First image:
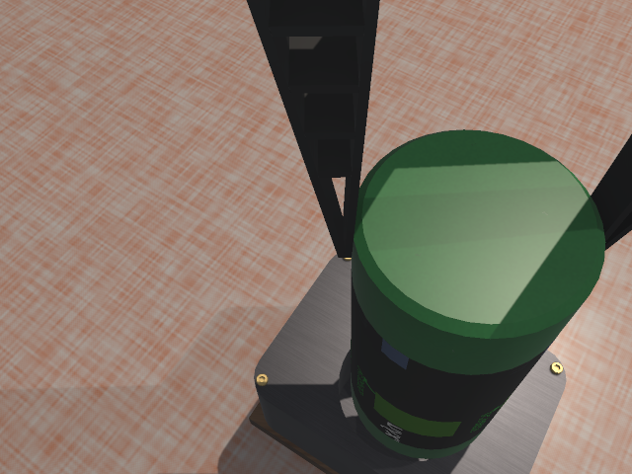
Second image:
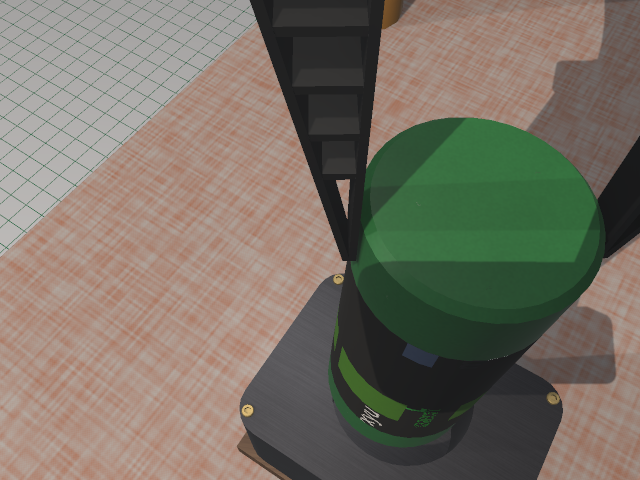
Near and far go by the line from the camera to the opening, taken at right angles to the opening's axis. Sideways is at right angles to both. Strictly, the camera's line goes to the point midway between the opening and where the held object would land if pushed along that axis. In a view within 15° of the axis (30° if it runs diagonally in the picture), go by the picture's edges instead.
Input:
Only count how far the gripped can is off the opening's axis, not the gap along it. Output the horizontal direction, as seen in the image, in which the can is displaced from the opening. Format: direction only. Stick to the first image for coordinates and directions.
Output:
right
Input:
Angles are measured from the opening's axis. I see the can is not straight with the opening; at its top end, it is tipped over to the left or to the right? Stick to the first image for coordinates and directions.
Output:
It is tipped to the left.
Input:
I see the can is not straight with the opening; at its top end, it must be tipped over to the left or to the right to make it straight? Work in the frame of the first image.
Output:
It must be tipped to the right.
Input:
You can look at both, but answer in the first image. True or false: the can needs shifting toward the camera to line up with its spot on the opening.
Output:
False
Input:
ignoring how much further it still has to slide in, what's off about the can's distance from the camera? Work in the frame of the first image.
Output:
it's too close
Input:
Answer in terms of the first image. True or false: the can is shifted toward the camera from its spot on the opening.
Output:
True
